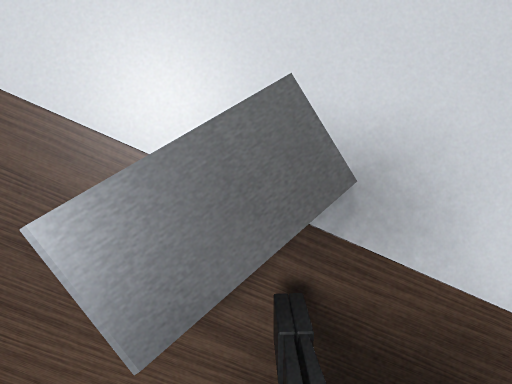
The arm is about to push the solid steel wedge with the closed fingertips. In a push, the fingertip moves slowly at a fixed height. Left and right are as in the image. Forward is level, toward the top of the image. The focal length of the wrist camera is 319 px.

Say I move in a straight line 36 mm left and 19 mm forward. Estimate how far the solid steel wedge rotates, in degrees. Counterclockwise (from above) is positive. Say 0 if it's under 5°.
-21
